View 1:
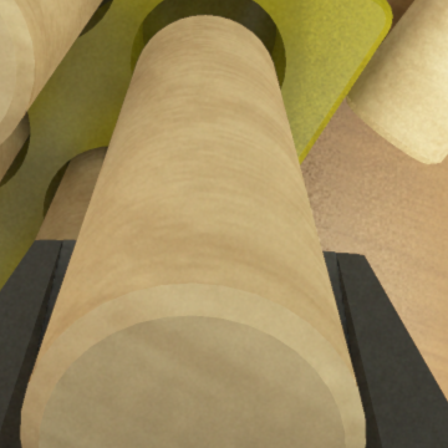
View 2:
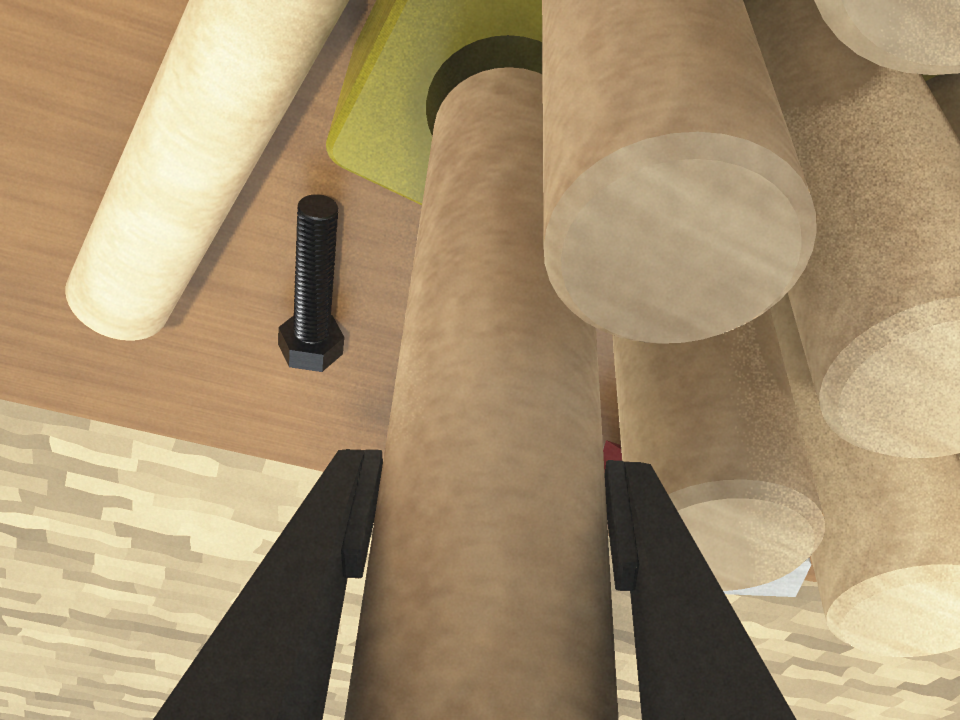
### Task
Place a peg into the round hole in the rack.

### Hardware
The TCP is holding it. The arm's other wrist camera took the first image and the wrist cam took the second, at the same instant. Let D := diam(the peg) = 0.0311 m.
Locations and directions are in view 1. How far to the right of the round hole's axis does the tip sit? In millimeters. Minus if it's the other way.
-1
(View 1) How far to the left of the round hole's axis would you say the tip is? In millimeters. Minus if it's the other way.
1
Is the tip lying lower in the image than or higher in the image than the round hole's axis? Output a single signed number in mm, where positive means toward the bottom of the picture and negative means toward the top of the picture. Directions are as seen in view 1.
2
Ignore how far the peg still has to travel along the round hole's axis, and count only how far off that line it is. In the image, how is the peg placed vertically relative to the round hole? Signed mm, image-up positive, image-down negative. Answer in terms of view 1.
-2 mm
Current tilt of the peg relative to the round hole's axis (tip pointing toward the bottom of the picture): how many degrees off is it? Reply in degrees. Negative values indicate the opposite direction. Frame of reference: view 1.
0
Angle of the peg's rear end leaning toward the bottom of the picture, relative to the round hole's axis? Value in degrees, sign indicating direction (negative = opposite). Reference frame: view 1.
0
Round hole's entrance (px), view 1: (208, 64)
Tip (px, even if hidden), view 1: (205, 84)
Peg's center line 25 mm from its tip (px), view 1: (203, 115)
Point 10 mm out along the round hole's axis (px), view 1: (207, 74)
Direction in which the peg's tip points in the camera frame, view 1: [0.03, -0.31, 0.95]
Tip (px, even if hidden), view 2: (509, 131)
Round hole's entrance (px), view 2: (507, 113)
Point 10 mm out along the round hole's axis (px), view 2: (506, 138)
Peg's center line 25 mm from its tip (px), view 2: (505, 204)
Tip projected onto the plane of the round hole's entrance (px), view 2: (510, 105)
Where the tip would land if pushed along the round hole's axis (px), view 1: (205, 72)
